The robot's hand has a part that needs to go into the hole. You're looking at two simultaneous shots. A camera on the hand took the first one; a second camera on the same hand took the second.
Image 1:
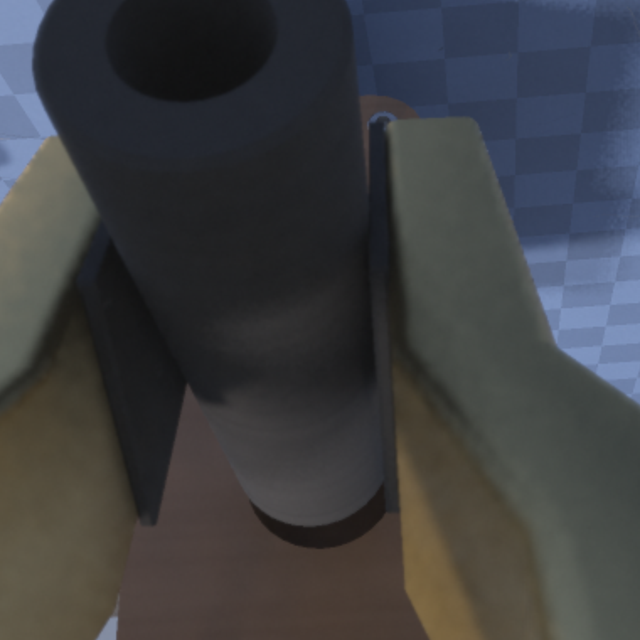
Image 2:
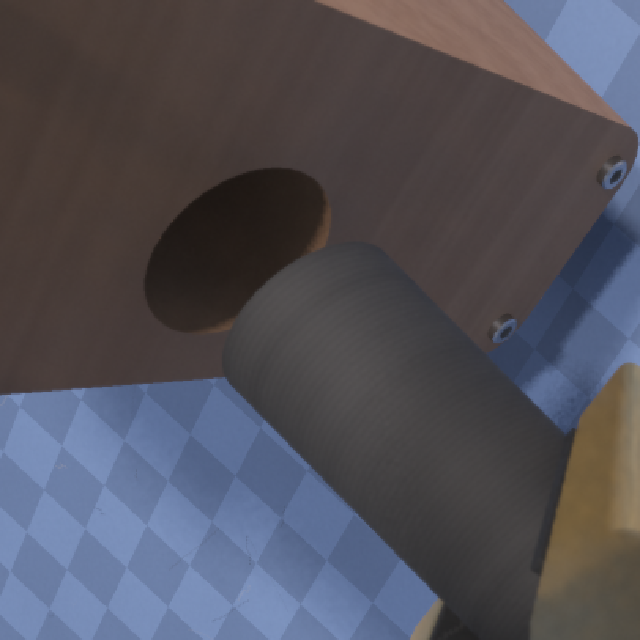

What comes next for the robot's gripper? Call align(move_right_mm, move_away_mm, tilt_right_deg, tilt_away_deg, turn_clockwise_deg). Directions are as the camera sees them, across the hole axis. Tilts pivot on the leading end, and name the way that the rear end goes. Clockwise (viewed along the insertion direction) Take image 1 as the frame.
align(0.2, 0.0, 0, 0, 0)
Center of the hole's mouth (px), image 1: (322, 472)
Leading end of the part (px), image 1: (313, 448)
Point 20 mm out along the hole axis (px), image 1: (303, 405)
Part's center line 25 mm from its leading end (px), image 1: (283, 348)
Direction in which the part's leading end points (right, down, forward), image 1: [0.00, 0.48, 0.88]
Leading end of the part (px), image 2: (313, 322)
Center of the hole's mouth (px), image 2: (243, 255)
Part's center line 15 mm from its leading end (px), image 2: (441, 452)
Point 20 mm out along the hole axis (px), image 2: (414, 427)
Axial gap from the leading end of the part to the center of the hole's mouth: 8.0 mm
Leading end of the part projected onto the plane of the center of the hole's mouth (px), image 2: (244, 252)
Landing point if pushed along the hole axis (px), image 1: (320, 472)
